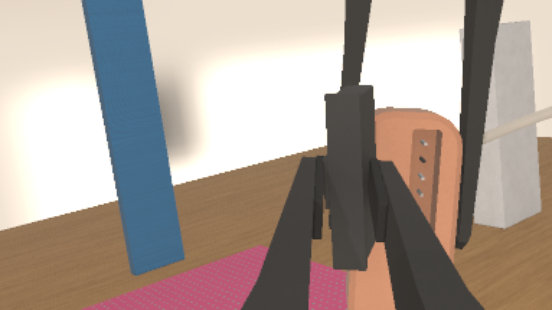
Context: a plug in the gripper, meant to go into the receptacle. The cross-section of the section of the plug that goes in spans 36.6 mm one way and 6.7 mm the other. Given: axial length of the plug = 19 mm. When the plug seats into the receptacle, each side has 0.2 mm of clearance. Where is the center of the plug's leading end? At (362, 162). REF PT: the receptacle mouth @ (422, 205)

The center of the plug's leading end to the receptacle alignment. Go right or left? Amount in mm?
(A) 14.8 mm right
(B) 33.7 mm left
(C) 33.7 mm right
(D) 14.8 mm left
A
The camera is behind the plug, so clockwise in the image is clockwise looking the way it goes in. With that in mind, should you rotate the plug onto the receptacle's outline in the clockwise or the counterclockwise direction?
Rotate it in the clockwise direction.
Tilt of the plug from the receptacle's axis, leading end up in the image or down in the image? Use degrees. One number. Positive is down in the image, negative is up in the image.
-6
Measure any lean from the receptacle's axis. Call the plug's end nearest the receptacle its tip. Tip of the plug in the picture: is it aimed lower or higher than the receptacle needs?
higher
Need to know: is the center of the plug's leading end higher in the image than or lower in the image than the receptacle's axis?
Higher
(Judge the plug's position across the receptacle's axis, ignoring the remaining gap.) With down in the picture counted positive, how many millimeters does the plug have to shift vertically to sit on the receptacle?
11.0 mm
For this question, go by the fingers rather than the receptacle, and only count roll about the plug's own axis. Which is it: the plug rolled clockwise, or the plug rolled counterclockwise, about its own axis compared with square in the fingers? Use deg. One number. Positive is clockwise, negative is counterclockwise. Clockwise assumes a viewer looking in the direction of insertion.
-6
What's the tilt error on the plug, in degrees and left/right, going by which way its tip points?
14° right
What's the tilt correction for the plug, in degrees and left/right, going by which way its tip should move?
14° left
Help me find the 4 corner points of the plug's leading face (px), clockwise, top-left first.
(345, 85), (374, 84), (379, 236), (351, 234)
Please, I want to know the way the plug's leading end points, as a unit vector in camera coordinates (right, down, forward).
[0.25, -0.24, 0.94]
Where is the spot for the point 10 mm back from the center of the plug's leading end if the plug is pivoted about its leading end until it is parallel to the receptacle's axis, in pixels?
(365, 169)
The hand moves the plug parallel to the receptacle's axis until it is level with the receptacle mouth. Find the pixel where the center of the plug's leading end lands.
(361, 160)
